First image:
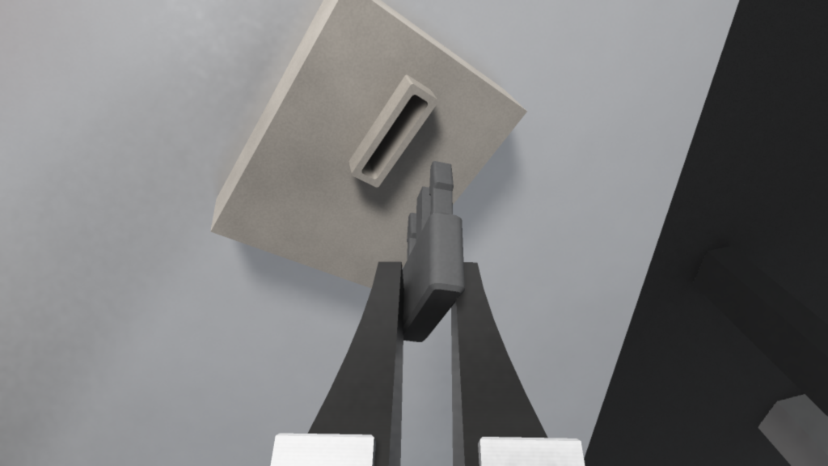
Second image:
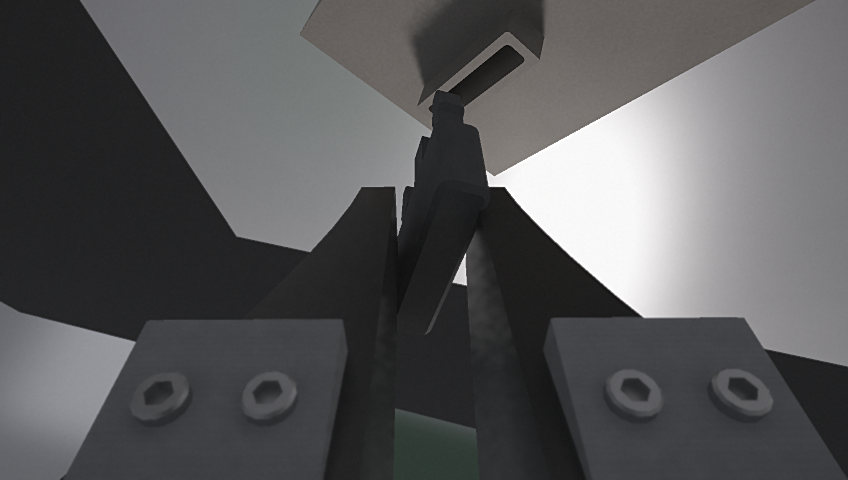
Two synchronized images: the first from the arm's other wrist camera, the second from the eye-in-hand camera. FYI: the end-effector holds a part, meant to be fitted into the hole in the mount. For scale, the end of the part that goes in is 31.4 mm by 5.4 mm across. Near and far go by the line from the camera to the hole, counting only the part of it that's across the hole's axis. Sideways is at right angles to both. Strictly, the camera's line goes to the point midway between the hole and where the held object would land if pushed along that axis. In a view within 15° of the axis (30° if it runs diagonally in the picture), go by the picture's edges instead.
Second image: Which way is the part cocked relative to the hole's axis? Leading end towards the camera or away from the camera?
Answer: Away

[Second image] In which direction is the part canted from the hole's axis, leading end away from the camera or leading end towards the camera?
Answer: Away

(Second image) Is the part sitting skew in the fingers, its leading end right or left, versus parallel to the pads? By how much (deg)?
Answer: 0.0°

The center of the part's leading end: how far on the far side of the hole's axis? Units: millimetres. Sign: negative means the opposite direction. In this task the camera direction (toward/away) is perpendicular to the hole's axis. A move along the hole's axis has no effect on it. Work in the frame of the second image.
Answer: -4.3

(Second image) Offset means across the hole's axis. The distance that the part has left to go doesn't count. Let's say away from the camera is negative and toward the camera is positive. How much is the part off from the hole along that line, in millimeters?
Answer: +4.3 mm

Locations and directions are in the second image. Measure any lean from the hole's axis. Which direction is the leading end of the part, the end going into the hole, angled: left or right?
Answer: left

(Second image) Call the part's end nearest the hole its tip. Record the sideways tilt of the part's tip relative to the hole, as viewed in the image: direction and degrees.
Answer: Left, 10.6°
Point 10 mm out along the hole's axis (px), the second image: [464, 113]
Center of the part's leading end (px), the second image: [429, 149]
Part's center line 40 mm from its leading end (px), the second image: [433, 270]
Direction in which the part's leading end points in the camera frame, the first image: [0.02, -0.84, 0.55]
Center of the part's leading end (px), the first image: [428, 193]
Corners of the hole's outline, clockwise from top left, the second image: [426, 108], [507, 42], [526, 60], [444, 122]
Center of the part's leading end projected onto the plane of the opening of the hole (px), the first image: [408, 150]

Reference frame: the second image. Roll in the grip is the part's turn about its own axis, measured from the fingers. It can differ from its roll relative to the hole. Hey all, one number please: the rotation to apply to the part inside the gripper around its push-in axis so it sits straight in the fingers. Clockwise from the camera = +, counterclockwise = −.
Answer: -15.9°

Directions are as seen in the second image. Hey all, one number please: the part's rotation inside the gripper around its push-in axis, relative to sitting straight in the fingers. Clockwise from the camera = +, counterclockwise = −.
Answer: 15.9°
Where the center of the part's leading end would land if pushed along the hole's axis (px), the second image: [455, 67]
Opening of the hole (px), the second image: [472, 86]

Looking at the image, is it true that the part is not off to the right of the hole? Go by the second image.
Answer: Yes
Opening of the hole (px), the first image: [393, 138]
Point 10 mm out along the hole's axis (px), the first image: [399, 152]
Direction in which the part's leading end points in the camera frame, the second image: [-0.01, -0.65, 0.76]
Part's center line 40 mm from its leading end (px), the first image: [427, 318]
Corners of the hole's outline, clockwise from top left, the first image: [413, 93], [429, 103], [375, 180], [360, 172]

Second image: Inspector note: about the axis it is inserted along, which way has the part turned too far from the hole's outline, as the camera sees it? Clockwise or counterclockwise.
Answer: counterclockwise

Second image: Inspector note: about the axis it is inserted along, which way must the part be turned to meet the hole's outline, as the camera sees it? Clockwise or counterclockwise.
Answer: clockwise
